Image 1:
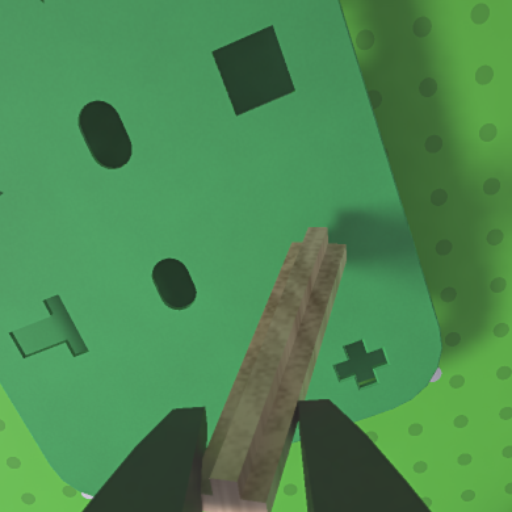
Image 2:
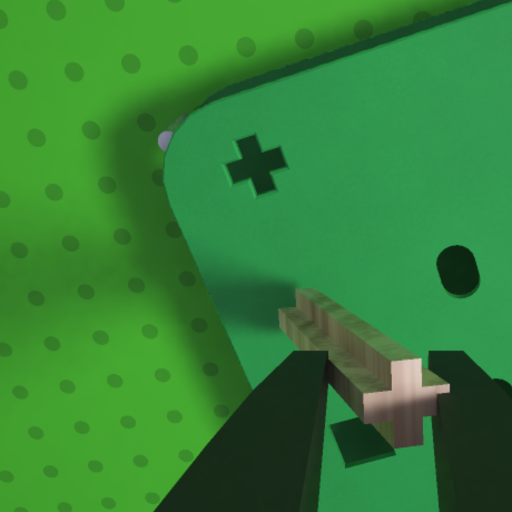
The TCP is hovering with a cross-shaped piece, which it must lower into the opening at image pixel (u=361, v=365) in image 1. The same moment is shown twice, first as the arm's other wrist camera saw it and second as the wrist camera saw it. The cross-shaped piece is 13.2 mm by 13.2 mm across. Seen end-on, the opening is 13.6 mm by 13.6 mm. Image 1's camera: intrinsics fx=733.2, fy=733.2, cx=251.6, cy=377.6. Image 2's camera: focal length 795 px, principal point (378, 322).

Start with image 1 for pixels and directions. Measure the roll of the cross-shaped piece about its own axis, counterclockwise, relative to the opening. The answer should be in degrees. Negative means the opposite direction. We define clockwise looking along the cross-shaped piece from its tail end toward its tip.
-18
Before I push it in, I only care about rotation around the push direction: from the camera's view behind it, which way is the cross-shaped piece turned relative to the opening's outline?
Clockwise
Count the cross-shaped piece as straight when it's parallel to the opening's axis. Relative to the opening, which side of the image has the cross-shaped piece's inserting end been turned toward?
Right
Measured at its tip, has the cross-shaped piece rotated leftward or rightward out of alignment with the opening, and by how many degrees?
Rightward, 19°
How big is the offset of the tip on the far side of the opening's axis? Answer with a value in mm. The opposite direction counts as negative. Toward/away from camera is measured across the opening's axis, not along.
-36.3
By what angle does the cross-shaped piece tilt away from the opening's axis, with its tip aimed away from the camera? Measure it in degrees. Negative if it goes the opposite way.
-11
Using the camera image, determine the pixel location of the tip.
(319, 251)
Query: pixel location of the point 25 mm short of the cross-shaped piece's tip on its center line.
(297, 311)
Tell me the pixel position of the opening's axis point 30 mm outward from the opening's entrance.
(378, 418)
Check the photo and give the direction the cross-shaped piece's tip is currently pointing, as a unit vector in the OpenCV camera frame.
[0.25, -0.65, 0.72]
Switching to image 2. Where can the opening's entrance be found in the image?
(255, 166)
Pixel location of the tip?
(306, 315)
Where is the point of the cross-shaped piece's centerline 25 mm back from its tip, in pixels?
(327, 334)
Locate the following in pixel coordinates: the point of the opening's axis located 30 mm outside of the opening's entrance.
(233, 205)
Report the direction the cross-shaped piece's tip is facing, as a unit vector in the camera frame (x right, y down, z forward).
[-0.27, -0.17, 0.95]
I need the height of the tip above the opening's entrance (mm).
7.3
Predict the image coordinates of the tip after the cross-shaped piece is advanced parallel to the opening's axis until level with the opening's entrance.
(308, 303)
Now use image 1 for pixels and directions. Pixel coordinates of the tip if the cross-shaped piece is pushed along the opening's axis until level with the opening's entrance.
(316, 243)
